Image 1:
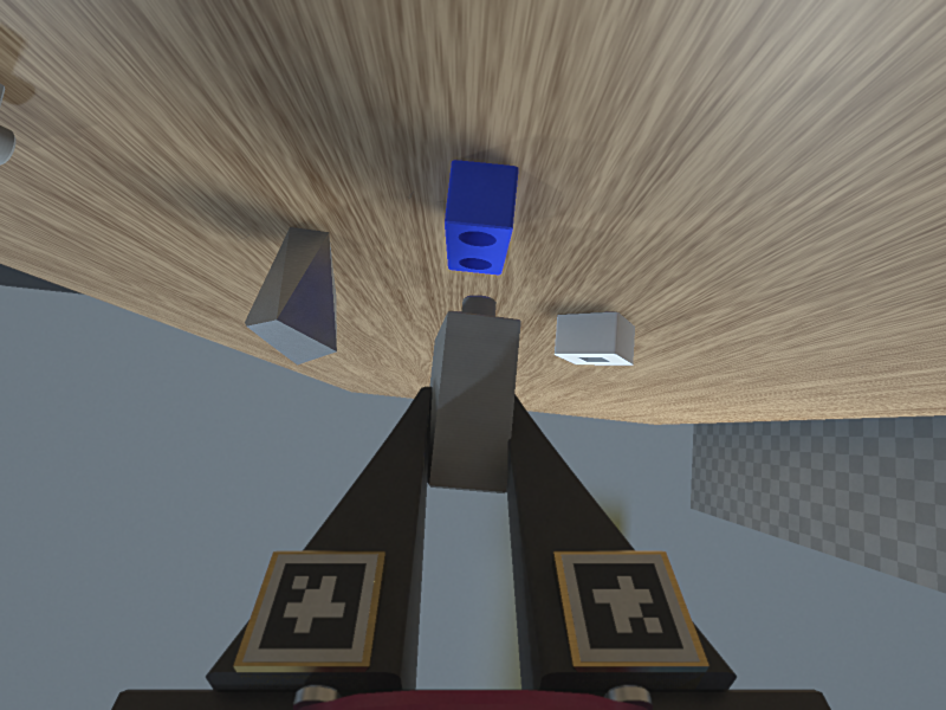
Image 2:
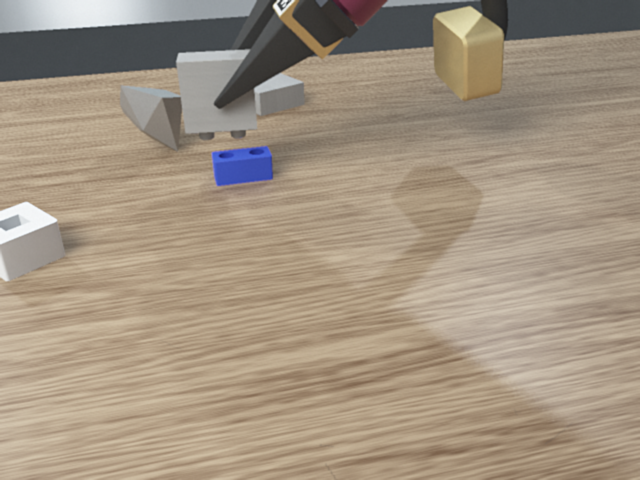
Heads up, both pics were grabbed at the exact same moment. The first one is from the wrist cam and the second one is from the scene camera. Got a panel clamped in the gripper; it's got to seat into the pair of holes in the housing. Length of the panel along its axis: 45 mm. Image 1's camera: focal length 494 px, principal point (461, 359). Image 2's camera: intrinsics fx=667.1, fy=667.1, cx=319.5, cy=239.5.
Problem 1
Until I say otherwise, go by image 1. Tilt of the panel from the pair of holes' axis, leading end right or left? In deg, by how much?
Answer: 0°
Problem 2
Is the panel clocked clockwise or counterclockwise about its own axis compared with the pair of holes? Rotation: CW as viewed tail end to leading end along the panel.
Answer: clockwise
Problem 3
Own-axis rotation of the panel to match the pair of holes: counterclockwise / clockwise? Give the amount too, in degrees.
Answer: 7° counterclockwise
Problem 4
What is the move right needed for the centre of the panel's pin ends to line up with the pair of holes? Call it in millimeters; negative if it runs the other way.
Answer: -1.0
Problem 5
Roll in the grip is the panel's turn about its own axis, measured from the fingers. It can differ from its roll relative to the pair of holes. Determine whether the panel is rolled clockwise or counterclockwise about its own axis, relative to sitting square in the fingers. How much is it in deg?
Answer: 7° clockwise
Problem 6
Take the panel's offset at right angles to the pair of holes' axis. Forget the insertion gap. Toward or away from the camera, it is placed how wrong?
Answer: Too far away from the camera
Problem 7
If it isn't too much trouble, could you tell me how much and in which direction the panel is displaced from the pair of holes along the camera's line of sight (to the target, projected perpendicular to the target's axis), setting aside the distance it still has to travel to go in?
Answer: 9.6 mm away from the camera
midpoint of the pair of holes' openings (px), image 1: (476, 252)
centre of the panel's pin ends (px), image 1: (474, 307)
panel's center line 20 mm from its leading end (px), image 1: (467, 381)
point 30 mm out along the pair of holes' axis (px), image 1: (463, 371)
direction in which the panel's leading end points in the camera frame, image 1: [0.10, -0.99, 0.14]
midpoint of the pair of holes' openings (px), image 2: (241, 153)
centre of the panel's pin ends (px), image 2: (222, 137)
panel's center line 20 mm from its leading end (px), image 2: (219, 102)
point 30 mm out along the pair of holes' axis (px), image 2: (237, 102)
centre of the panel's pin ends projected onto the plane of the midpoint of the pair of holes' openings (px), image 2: (224, 156)
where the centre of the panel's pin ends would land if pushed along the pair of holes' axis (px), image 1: (478, 265)
